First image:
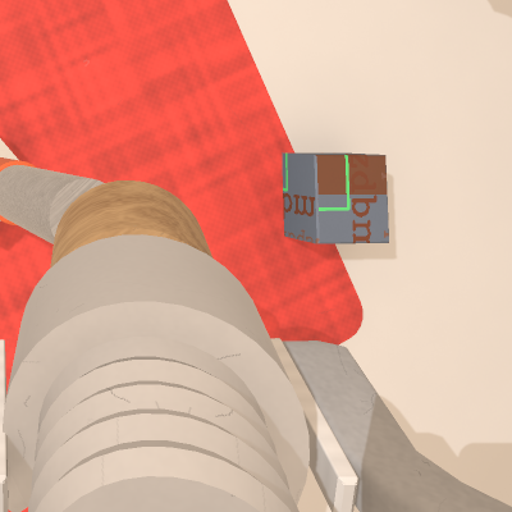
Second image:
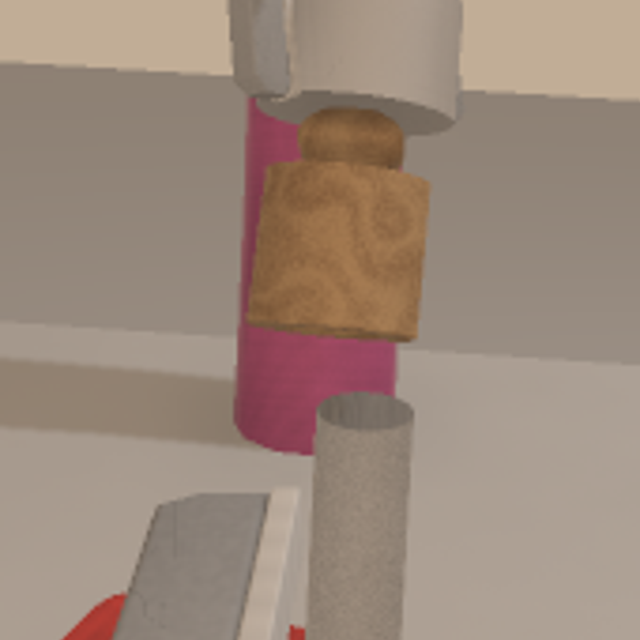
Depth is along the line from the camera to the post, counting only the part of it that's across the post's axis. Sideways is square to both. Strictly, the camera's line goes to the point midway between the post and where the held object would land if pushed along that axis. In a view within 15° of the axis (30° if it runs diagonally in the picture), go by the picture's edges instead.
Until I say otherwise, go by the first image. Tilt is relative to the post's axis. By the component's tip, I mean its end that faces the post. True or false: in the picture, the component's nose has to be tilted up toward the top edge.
False
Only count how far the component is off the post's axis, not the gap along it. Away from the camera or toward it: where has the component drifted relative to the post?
Away from it
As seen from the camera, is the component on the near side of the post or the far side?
far
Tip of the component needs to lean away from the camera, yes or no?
No
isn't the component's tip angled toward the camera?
no
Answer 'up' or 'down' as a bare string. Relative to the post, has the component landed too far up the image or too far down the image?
down
